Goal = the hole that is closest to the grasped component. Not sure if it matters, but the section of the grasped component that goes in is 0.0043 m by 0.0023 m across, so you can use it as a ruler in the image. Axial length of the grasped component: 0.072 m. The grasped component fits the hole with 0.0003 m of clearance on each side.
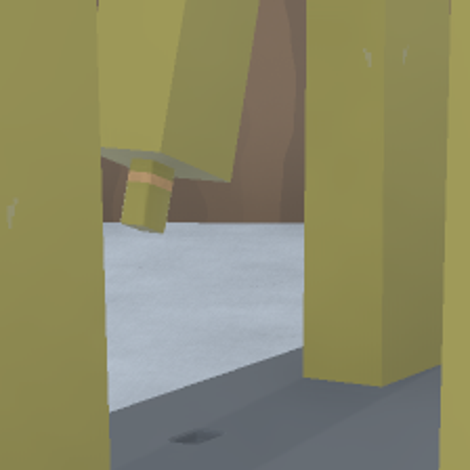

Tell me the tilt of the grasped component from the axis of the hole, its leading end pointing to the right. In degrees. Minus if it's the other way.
-10

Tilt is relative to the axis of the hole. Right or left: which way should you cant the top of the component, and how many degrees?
Left, 10 degrees

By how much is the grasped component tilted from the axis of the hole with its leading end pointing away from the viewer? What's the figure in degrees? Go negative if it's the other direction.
-15

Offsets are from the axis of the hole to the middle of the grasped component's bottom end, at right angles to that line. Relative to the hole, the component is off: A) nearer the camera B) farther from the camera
B

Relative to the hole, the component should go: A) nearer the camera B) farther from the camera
A

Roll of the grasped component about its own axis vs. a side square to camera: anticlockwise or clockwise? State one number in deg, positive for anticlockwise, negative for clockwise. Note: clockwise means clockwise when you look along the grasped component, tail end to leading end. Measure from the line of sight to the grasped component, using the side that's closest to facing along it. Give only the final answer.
-30

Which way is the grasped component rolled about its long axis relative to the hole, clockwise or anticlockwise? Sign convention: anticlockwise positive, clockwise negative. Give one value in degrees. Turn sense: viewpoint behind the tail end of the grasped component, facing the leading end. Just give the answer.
4

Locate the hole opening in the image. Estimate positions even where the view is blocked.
(196, 436)

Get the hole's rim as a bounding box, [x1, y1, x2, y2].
[169, 429, 223, 443]

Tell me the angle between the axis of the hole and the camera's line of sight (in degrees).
76

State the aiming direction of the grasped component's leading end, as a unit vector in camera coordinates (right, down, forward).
[-0.17, 0.99, 0.01]

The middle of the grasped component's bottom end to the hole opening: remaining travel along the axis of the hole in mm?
17 mm

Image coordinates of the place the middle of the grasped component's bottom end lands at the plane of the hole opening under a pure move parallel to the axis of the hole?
(145, 422)
